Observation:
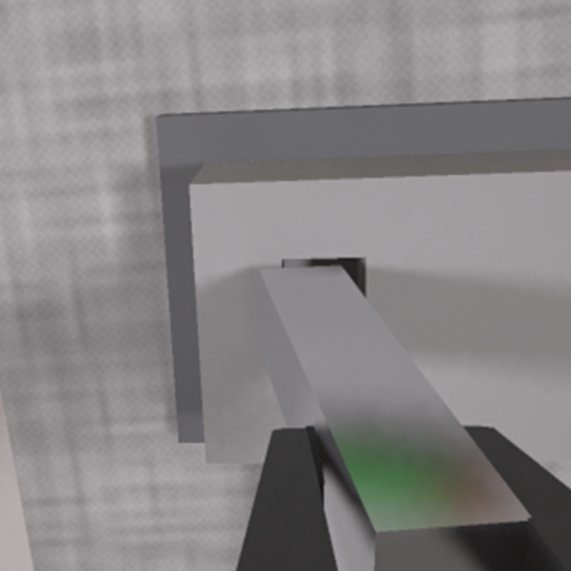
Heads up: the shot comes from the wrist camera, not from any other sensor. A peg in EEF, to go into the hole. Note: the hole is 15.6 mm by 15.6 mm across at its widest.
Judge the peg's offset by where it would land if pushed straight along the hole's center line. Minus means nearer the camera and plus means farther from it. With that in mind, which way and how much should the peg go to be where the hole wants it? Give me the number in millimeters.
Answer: -0.7 mm

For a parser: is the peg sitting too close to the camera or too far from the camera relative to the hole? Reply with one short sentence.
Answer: It is too far from the camera.

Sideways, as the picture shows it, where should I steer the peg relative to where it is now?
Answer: Further right

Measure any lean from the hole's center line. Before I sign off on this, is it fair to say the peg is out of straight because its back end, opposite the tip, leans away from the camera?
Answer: Yes

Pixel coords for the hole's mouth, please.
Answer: (324, 298)

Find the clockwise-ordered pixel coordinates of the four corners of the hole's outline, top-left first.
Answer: (281, 259), (366, 256), (366, 336), (283, 338)

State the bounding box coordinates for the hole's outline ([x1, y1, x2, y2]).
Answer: [281, 256, 366, 338]

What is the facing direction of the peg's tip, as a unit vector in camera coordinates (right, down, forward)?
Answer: [-0.10, -0.34, 0.93]

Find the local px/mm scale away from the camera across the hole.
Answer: 5.1

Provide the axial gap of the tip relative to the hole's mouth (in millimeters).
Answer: 1.9 mm

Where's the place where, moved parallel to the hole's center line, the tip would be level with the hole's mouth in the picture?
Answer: (299, 303)

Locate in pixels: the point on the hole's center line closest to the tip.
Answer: (324, 301)
